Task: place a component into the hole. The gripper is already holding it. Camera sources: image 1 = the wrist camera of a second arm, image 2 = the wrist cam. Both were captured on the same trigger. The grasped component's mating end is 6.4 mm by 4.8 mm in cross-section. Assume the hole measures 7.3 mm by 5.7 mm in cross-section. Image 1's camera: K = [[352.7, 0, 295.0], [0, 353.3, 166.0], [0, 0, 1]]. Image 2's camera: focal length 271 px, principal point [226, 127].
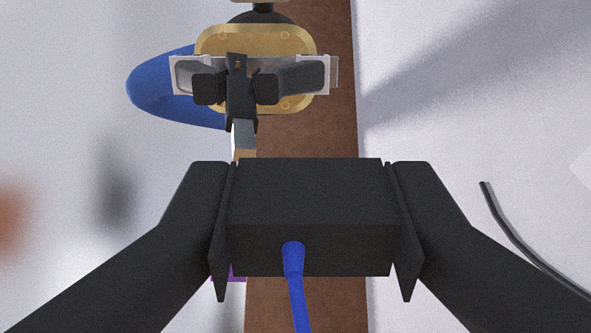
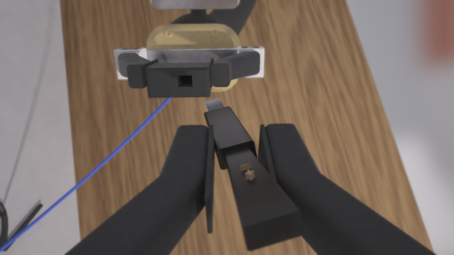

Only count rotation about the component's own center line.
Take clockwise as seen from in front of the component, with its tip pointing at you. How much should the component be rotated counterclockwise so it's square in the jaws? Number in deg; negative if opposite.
11
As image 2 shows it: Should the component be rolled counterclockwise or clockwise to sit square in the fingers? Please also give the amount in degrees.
11° clockwise
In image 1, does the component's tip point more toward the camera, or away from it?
Toward
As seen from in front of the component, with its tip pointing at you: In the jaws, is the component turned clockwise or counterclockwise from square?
Clockwise
